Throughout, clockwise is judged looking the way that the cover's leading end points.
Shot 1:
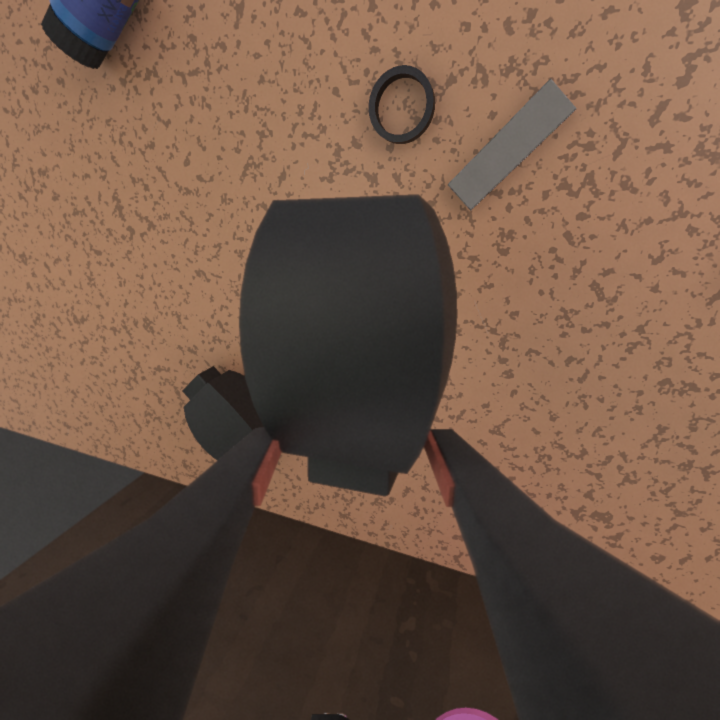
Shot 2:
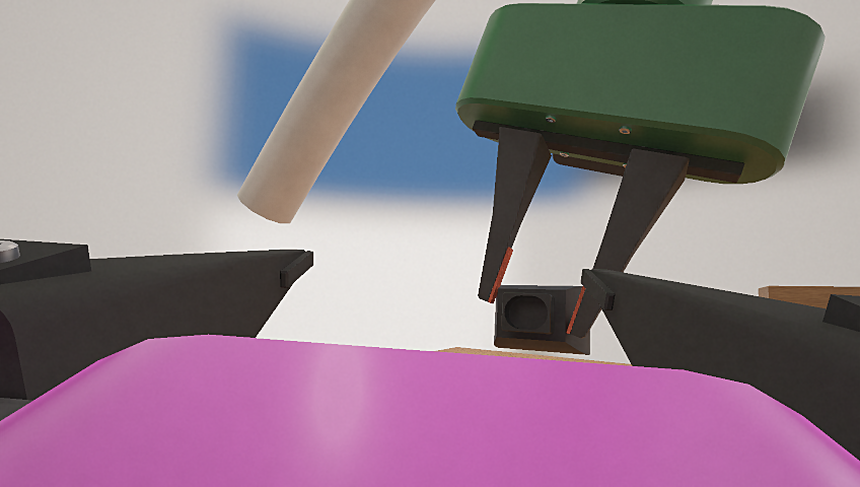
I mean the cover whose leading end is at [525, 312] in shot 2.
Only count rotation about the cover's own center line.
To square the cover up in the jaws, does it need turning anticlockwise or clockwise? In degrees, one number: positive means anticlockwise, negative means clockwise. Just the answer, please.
+18
